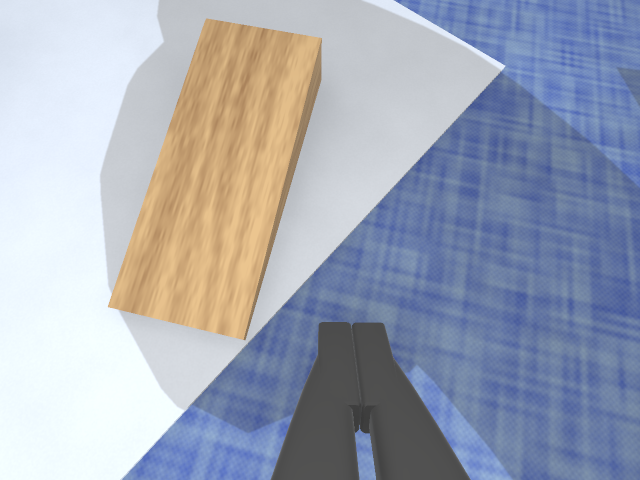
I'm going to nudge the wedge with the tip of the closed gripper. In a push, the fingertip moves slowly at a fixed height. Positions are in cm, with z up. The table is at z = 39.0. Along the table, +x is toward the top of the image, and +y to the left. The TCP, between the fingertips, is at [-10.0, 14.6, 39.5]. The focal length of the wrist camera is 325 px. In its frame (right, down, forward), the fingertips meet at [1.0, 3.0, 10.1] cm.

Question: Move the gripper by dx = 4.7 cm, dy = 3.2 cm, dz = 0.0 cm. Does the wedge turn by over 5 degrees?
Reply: Yes

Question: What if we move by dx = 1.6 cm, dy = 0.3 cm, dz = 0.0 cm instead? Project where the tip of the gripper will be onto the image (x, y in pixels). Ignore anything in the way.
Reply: [340, 284]
